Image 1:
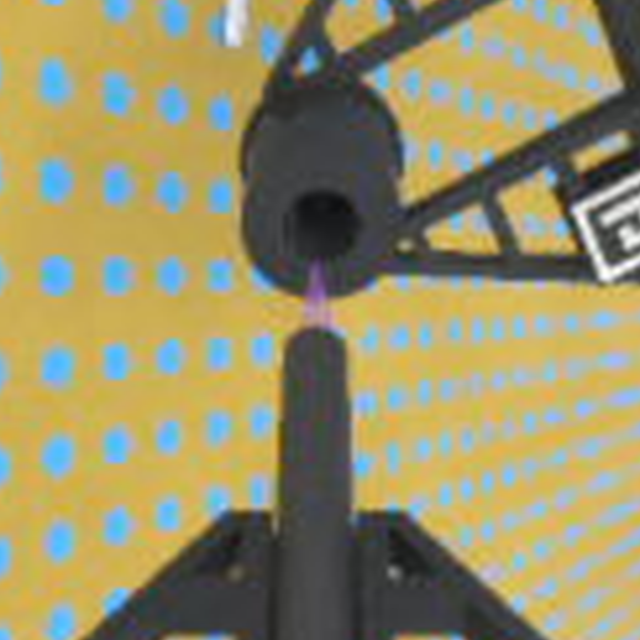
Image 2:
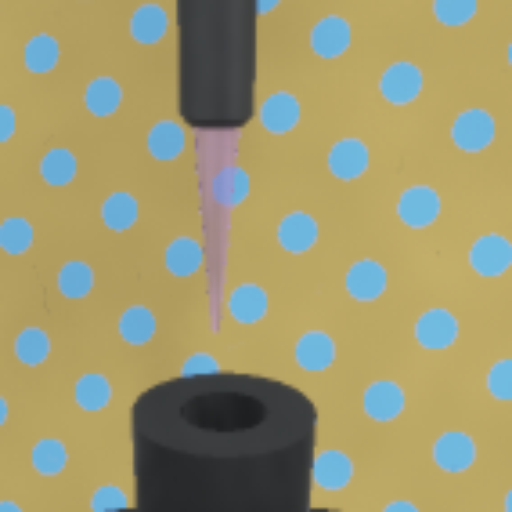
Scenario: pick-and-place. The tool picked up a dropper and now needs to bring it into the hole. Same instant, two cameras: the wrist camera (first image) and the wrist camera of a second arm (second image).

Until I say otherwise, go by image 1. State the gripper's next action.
It's lined up and straight, so push it straight in.
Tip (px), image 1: [315, 268]
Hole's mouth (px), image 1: [321, 227]
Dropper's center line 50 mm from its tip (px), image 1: [315, 467]
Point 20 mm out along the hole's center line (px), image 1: [322, 286]
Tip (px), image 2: [215, 330]
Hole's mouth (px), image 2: [224, 410]
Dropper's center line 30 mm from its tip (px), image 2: [216, 62]
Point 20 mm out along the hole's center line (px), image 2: [226, 258]
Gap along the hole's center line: 10.4 mm
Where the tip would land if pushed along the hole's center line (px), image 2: [215, 405]
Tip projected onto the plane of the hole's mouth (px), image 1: [315, 238]
